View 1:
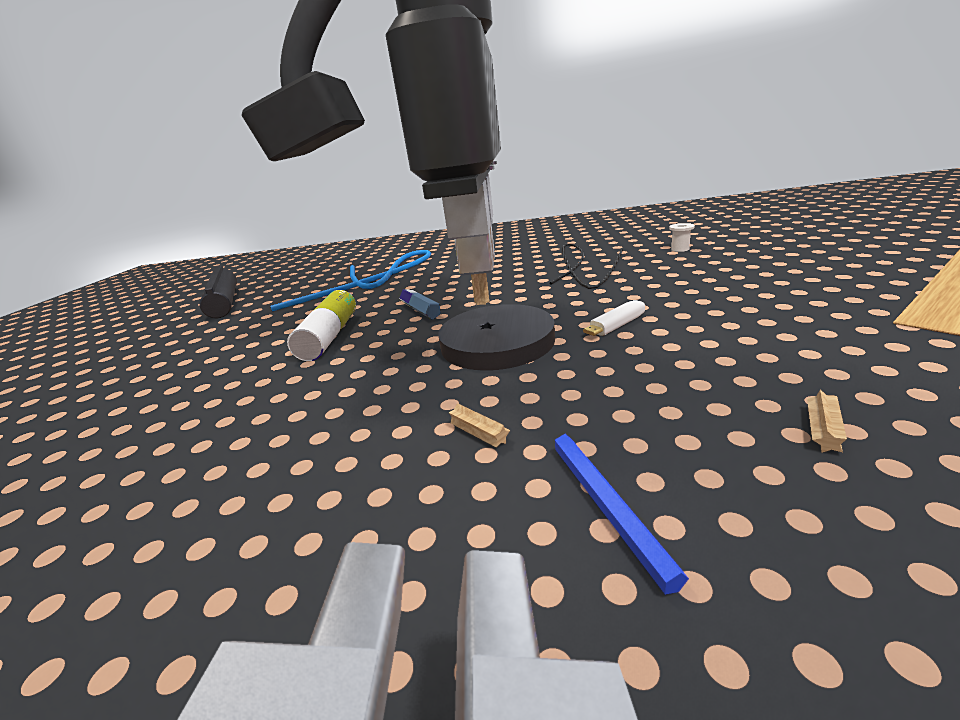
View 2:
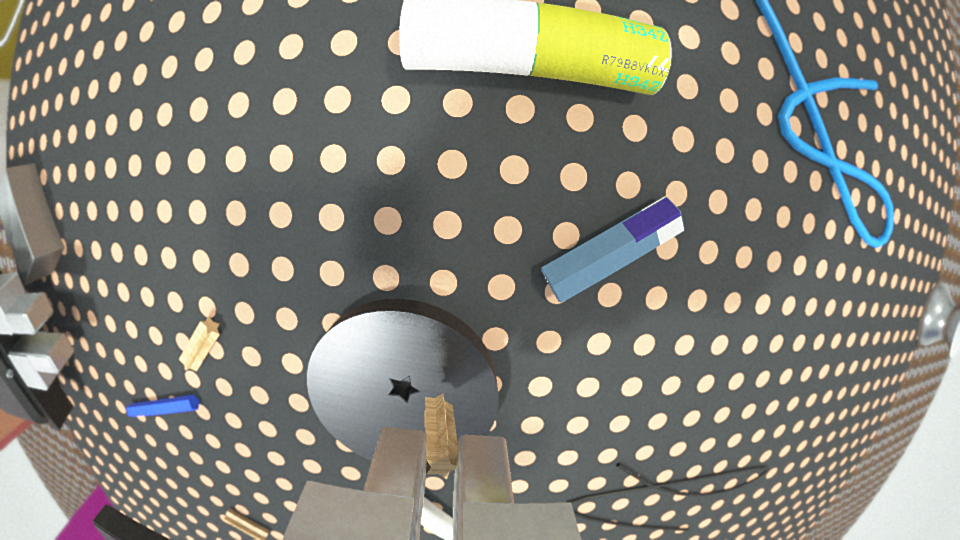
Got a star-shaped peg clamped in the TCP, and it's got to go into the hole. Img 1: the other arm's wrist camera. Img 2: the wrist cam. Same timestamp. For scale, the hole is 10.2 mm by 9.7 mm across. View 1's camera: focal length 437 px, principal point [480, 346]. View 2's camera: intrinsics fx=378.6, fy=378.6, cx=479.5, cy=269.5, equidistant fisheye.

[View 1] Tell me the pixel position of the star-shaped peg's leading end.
[481, 303]

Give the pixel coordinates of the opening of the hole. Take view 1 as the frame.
[486, 325]

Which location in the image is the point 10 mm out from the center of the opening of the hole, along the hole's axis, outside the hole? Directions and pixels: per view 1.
[484, 309]

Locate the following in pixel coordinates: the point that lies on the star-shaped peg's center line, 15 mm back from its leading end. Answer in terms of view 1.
[478, 277]

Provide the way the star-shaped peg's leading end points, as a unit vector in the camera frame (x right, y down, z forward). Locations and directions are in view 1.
[0.12, 0.93, 0.34]

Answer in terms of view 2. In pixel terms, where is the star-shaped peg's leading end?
[437, 404]

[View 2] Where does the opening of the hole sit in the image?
[402, 389]

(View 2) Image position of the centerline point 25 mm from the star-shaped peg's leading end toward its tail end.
[441, 464]

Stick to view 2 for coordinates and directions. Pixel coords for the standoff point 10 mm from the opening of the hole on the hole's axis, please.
[398, 407]

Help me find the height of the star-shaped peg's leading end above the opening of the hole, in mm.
9 mm

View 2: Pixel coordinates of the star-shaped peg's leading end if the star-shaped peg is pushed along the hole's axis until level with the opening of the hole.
[439, 387]

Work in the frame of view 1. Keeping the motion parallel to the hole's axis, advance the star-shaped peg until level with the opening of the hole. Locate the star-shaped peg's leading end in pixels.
[483, 318]

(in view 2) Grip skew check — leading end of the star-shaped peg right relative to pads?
No

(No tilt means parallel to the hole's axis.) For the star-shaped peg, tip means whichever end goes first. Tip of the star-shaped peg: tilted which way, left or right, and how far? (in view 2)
6° to the left

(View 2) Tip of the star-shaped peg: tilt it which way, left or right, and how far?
6° to the right

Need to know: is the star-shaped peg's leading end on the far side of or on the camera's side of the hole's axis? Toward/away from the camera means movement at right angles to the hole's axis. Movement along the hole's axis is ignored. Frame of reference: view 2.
Camera's side

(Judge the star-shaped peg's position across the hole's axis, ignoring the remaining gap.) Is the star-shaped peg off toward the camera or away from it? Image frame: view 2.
toward
